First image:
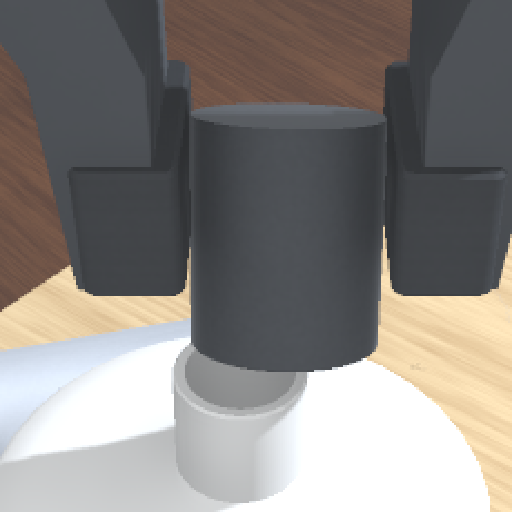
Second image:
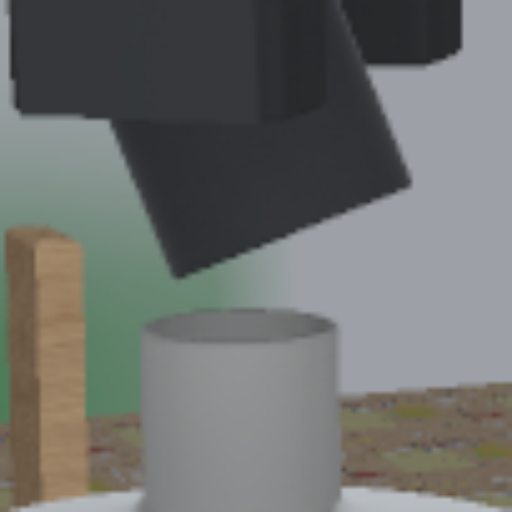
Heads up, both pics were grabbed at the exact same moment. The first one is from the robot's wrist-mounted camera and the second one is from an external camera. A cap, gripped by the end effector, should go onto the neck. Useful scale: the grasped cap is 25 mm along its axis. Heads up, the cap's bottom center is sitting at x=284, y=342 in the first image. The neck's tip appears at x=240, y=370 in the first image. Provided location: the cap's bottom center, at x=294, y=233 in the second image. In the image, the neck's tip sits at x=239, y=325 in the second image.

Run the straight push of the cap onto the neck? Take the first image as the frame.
Not yet. Swing the cap's top 23° closer to the camera, pivoting on its bottom. Move the cap 5.0 mm left and 2.8 mm farther from the camera. Then guide it straight on.
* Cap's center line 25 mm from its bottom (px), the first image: x=289, y=118
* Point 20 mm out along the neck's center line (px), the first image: x=240, y=231
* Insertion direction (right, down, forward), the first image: [-0.04, 0.76, 0.65]
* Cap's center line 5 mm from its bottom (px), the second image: x=270, y=176
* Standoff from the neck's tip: 6.9 mm
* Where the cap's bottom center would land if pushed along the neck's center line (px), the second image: x=295, y=317
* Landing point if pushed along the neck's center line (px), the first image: x=283, y=387
